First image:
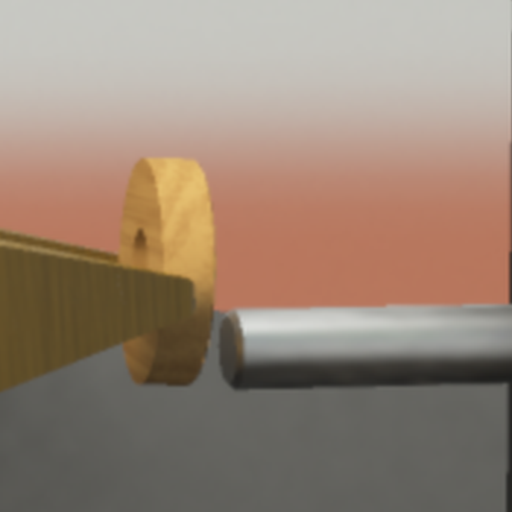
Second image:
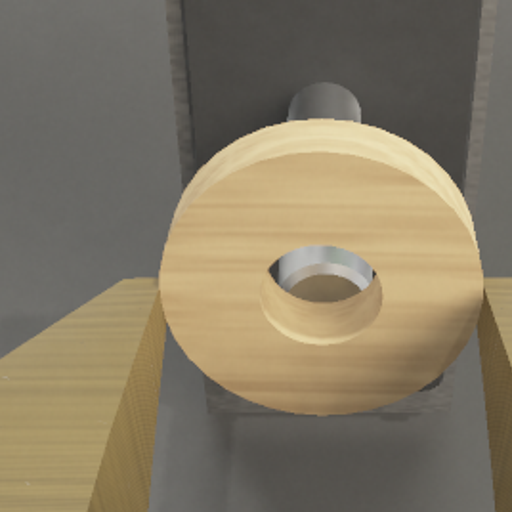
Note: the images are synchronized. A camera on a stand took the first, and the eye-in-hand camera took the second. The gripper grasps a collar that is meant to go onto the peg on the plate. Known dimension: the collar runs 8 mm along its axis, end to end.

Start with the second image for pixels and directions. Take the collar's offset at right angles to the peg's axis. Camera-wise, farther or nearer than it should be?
Nearer
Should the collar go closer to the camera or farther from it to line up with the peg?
Farther
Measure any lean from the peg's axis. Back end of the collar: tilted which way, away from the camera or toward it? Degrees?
Toward the camera, 2°
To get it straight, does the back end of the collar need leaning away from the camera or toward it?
Away from the camera
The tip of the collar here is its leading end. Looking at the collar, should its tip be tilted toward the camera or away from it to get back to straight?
toward
